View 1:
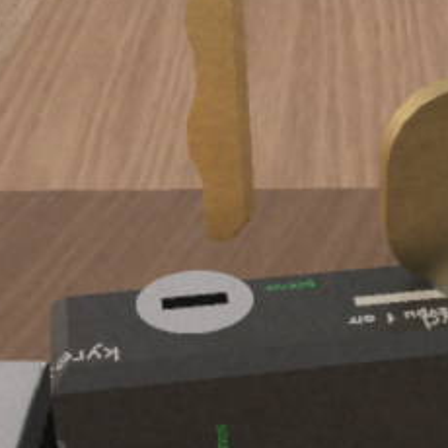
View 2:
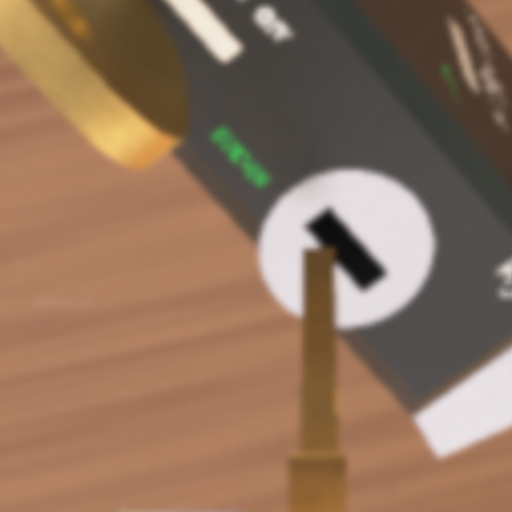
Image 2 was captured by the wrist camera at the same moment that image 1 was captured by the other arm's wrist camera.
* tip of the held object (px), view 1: x=222, y=237
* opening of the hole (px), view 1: x=194, y=301
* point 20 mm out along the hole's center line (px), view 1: x=184, y=139
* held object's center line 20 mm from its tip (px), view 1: x=210, y=60
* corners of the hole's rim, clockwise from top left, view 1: x=160, y=298, x=226, y=292, x=229, y=304, x=162, y=310
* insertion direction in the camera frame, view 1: [0.01, 0.85, 0.53]
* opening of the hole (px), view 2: x=346, y=249
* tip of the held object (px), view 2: x=319, y=268
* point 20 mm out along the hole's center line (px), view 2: x=370, y=383
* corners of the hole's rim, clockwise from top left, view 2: x=302, y=225, x=329, y=205, x=389, y=273, x=362, y=293
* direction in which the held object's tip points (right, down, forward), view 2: [0.00, -0.57, 0.82]
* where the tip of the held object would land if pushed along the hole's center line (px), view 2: x=311, y=221
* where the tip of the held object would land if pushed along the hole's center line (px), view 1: x=225, y=295
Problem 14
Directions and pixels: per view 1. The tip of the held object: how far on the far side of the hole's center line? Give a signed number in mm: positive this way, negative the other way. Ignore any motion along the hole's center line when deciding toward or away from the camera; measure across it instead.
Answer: 0.8
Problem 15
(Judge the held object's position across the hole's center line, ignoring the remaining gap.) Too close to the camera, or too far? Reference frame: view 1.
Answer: Too far.
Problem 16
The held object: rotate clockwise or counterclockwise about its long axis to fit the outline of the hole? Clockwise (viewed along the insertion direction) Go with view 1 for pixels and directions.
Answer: counterclockwise
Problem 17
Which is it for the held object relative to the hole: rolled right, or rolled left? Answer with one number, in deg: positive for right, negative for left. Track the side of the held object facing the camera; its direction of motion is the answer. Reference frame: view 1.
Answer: -37
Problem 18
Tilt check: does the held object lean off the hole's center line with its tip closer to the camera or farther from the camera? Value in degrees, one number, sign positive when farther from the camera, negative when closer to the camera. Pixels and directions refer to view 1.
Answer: -6
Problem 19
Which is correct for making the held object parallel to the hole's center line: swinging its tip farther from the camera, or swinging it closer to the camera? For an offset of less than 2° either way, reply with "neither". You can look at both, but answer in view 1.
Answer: farther
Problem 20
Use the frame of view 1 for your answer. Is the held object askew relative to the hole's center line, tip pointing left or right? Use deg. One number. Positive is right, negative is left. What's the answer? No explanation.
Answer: 1
